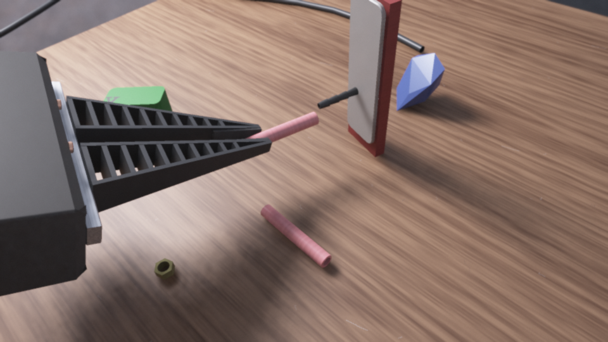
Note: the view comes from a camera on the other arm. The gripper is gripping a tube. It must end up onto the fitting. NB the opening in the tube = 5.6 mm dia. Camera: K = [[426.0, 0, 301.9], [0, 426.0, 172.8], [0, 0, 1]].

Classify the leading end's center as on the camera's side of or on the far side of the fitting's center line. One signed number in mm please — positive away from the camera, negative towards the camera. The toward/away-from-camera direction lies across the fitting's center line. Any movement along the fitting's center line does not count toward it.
5.1
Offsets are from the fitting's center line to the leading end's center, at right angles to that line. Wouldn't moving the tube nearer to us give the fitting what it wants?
Yes
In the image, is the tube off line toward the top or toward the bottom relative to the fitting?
Toward the bottom
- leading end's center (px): (315,117)
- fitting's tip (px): (319,106)
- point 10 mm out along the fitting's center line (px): (305,111)
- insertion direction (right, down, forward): [0.86, -0.40, 0.31]
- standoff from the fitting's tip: 2.8 mm
